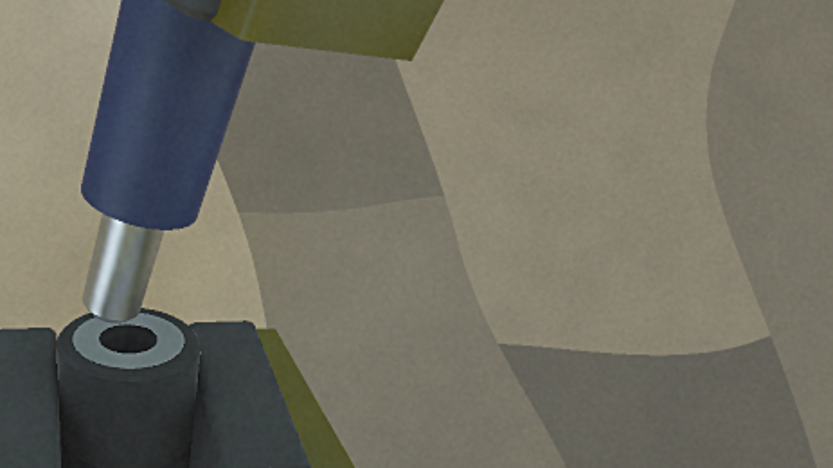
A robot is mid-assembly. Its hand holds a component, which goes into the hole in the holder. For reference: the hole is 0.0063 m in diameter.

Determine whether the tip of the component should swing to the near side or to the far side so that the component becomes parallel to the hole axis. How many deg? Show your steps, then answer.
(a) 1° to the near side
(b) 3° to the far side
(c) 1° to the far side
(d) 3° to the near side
If it were straight, the component would be seen about 62° from end-on
It's seen about 59° from end-on
Its rear end leans 62 - 59 = 3° to the near side, so its tip points to the far side
Answer: d
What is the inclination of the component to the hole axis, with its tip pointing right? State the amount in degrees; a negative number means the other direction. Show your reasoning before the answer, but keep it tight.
Tip at (109, 311)
20 mm back along its center line: (170, 89)
If it were straight, that would be at (111, 78)
The difference has a component of 58.4 px right
At about 13.24 px/mm, that's 58.4 / 13.24 = 4.4 mm
Its rear end leans asin(4.4 / 20) = 13° that way, so its tip points left
Answer: -13
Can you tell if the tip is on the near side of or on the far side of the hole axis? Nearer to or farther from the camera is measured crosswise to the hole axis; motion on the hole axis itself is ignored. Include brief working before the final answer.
Tip at (109, 311), hole at (128, 338)
Gap along the axis ≈ 7.2 mm
Pushed straight in, it lands at (108, 376)
Its miss has a component of 37.8 px to the near side
Scale that way ≈ 5.1 px/mm
Offset = 37.8 / 5.1 = 7.4 mm
Answer: Near side
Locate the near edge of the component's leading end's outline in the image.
(108, 322)
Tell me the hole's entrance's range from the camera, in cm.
7.8 cm
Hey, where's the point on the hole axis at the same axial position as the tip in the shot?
(130, 276)
